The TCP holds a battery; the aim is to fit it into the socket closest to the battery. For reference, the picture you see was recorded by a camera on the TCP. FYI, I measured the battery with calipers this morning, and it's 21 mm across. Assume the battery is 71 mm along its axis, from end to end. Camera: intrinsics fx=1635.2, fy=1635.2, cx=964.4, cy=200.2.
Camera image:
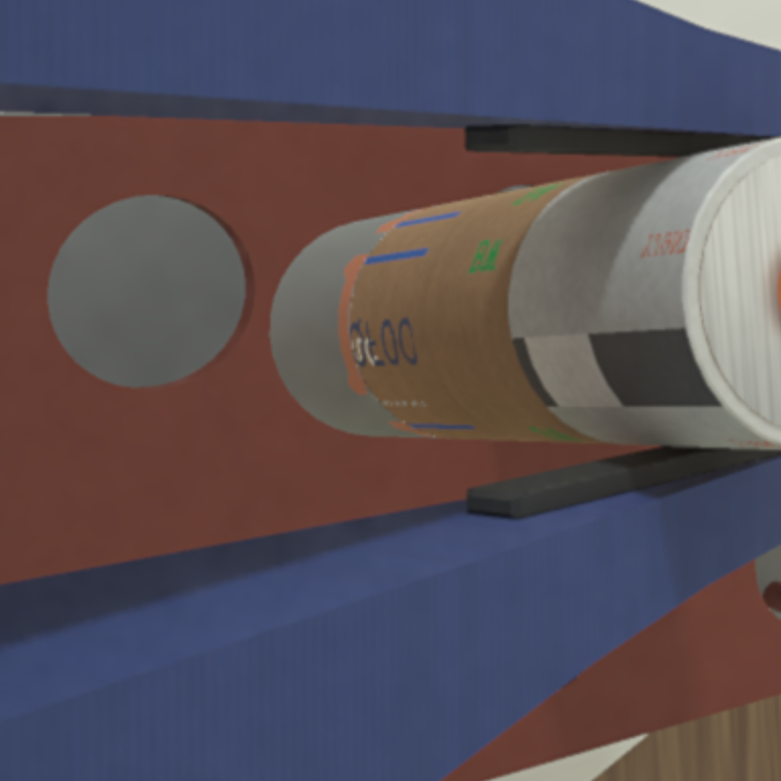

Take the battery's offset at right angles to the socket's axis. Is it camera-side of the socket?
No.
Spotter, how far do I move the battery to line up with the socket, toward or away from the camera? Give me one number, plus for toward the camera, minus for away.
+6.7 mm
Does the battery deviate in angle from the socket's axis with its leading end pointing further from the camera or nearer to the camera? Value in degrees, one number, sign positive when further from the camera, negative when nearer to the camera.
1
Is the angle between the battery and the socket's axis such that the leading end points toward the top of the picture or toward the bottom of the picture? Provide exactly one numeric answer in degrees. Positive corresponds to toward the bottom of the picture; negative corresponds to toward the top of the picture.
5
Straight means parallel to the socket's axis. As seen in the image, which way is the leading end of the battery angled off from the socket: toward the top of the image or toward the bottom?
bottom
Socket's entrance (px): x=155, y=292
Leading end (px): x=377, y=327
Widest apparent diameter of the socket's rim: 208 px
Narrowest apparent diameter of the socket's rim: 192 px
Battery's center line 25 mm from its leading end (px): x=499, y=317
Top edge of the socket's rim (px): x=173, y=196
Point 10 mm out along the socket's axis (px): x=185, y=295
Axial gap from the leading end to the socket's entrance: 45.4 mm
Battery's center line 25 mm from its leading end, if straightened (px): x=500, y=343
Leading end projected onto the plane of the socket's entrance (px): x=214, y=305
